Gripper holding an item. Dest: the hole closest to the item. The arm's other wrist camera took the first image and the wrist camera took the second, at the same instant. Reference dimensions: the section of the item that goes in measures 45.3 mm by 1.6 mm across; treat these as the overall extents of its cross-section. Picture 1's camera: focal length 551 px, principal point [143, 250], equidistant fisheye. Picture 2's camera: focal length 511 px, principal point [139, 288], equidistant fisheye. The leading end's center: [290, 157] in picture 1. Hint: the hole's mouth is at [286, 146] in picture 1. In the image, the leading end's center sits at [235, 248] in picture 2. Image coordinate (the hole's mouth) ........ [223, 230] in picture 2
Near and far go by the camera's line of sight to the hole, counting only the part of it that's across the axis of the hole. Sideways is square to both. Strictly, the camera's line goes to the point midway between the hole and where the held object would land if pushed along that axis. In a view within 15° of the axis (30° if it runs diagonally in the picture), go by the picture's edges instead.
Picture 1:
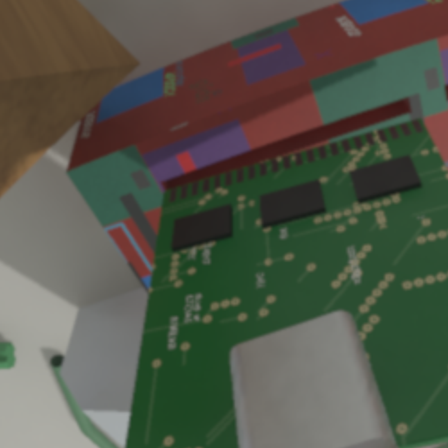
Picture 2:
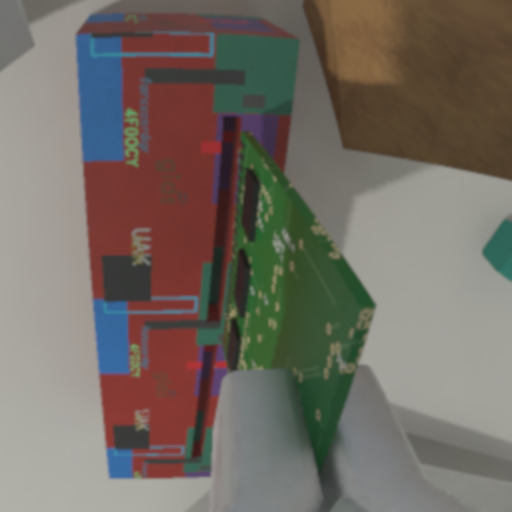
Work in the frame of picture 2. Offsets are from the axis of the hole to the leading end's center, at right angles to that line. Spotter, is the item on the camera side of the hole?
No
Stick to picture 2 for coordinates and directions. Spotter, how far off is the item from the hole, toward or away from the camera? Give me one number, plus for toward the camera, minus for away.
-0.7 mm
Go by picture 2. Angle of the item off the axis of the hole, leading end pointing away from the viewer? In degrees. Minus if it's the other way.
5
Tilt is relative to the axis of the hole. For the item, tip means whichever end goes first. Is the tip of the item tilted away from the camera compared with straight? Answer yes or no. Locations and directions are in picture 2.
yes
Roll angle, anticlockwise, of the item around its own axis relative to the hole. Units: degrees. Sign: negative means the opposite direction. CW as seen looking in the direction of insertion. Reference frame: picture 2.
0
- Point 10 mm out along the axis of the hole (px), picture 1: [296, 178]
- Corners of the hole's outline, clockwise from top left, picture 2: [223, 115], [242, 116], [221, 321], [206, 321]
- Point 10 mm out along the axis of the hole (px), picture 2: [231, 259]
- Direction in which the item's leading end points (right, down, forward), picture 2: [-0.01, -0.53, 0.85]
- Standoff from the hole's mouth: 6.1 mm
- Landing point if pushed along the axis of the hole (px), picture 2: [230, 231]
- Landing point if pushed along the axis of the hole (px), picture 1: [284, 138]
